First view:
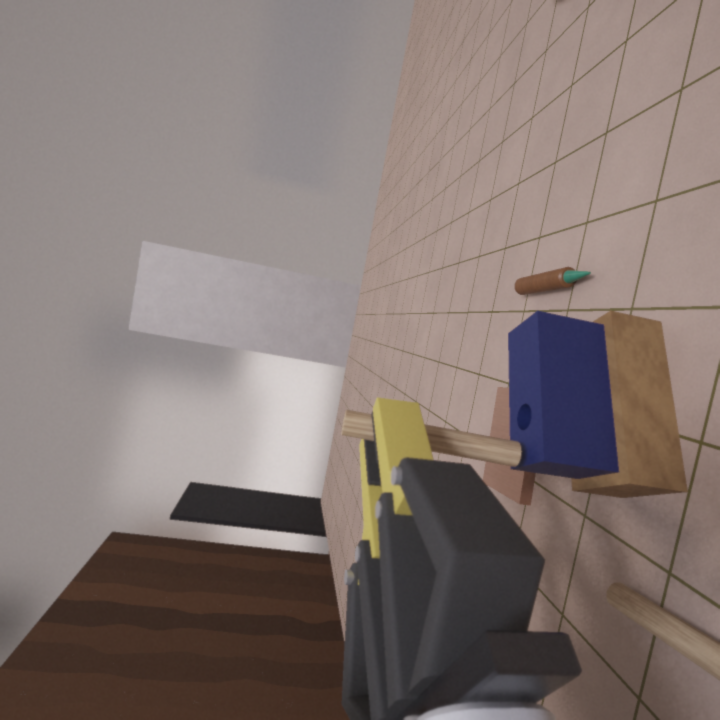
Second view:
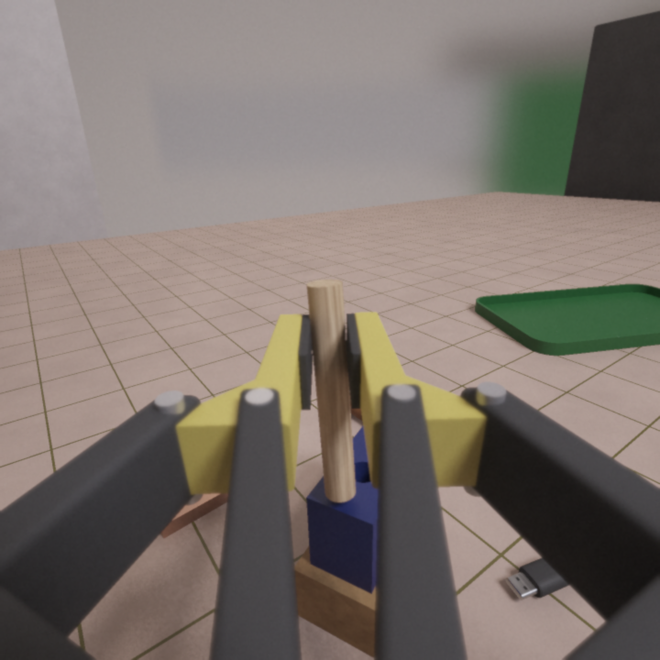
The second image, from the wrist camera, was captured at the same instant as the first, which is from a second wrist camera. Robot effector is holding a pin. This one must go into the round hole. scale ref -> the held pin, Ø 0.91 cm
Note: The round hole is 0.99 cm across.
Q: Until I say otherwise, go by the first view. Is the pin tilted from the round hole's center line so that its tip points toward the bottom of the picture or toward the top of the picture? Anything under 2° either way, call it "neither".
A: neither
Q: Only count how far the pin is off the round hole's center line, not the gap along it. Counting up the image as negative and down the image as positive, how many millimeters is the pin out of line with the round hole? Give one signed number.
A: +13.8 mm
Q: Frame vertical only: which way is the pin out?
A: Toward the bottom
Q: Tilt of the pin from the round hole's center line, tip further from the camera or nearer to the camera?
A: nearer
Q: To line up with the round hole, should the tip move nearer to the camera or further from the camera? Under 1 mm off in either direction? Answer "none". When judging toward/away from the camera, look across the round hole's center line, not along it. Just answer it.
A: further
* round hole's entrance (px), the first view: (524, 416)
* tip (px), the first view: (515, 454)
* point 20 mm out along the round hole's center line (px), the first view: (473, 408)
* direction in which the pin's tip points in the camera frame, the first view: [0.98, 0.19, 0.07]
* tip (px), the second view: (340, 491)
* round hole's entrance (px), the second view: (362, 472)
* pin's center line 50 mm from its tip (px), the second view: (328, 331)
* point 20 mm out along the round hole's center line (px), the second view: (363, 420)
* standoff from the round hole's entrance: 3.4 mm
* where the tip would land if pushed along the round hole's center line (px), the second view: (340, 500)
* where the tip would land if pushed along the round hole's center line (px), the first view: (524, 455)
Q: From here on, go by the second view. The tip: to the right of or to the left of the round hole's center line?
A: left
